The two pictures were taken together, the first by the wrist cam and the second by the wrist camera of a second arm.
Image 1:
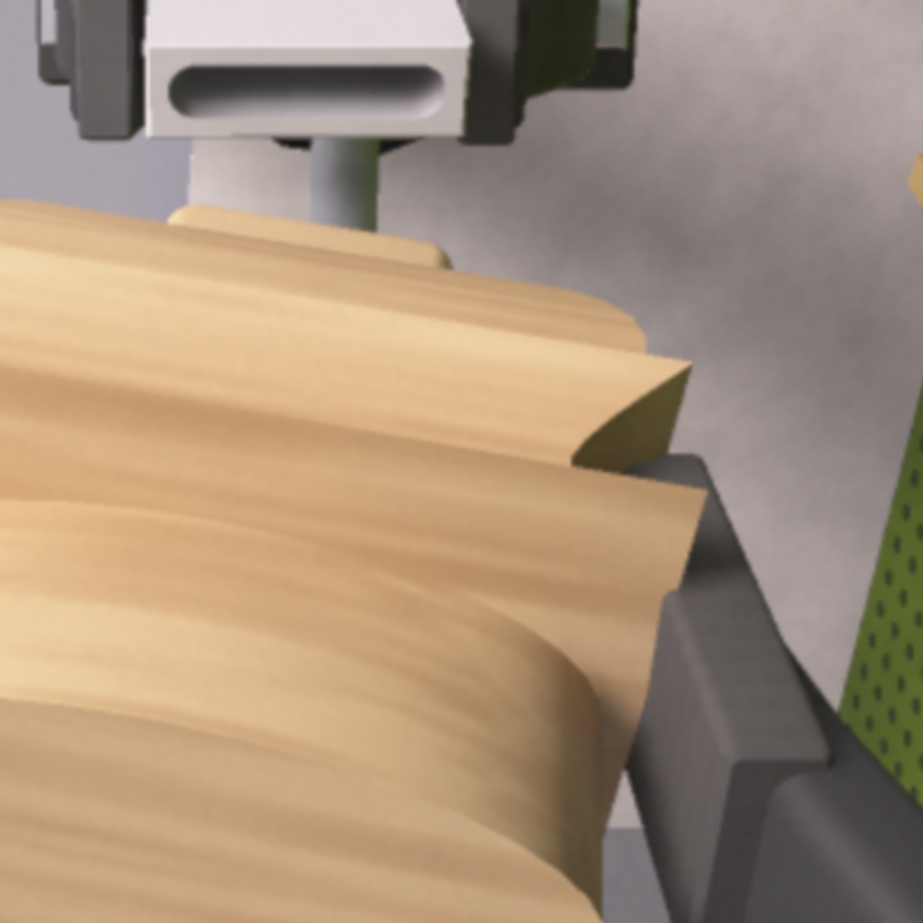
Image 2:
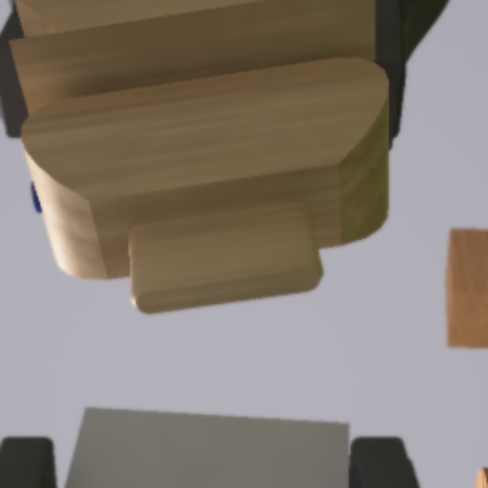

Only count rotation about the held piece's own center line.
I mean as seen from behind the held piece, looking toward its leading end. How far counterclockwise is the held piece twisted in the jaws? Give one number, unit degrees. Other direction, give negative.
-5.6
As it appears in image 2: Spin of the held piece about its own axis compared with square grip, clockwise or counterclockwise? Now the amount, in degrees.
5.6° counterclockwise
